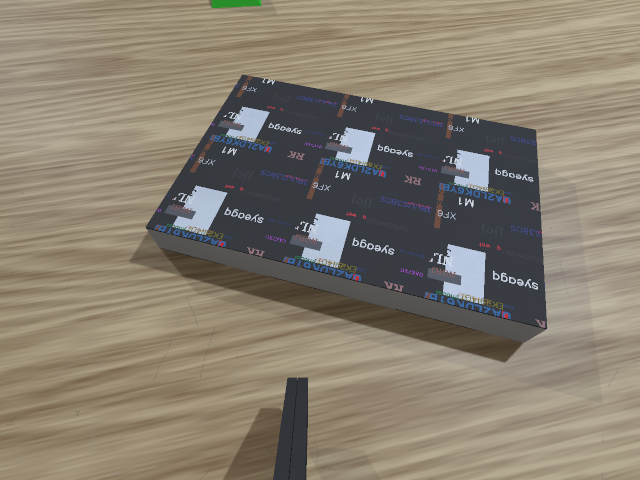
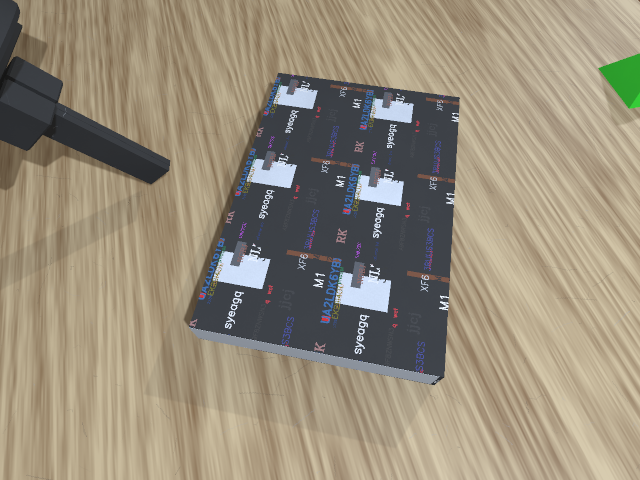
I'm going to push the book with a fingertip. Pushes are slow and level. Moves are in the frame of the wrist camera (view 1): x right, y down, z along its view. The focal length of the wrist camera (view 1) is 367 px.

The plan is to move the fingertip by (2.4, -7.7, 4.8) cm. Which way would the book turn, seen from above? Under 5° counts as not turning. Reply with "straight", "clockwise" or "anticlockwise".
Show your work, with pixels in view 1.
The push goes from (297, 400) to (348, 213).
In view 1, it goes mostly up.
The center of mass is at (358, 185).
The push's line passes through the center of mass.
Pushing up, through the center of mass, slides it with almost no turn.
Answer: straight
